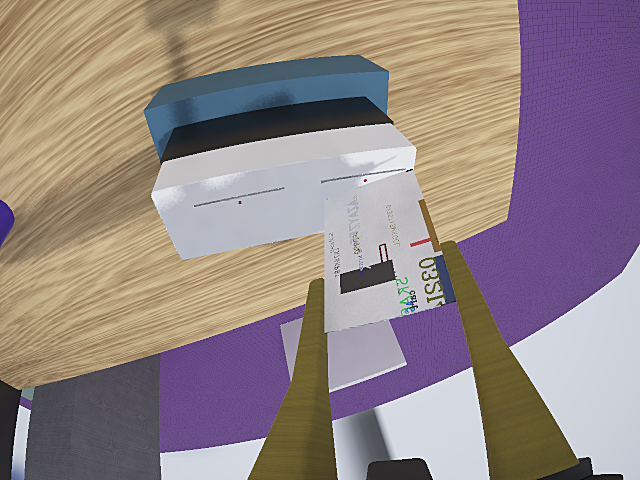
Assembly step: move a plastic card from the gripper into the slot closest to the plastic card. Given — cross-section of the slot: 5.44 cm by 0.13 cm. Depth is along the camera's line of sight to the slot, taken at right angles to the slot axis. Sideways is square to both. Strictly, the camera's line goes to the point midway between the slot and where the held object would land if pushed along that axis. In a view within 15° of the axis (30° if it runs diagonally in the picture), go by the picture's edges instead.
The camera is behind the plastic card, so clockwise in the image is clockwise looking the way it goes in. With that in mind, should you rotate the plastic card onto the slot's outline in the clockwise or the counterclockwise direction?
Rotate it in the clockwise direction.
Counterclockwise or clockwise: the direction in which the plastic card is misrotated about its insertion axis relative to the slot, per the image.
counterclockwise
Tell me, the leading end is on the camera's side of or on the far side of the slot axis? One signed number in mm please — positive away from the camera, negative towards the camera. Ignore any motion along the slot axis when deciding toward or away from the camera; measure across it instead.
-2.6
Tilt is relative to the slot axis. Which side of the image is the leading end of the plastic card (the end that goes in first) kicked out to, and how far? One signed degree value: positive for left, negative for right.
-13°
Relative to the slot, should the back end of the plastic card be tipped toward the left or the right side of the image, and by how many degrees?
Toward the right side, 13 degrees
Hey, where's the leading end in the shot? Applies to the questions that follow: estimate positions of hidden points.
[367, 183]
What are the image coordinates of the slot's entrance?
[365, 175]
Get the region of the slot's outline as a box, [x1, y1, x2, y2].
[323, 168, 404, 182]
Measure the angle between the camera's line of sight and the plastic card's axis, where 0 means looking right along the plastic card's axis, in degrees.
37°
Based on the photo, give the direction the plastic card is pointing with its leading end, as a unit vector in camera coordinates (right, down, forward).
[0.01, -0.73, 0.69]
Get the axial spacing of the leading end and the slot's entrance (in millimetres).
11.5 mm
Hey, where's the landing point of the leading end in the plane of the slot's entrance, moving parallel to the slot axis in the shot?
[361, 173]
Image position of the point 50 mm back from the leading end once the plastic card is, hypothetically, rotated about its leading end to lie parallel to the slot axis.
[403, 243]
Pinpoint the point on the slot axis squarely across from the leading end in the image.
[372, 185]
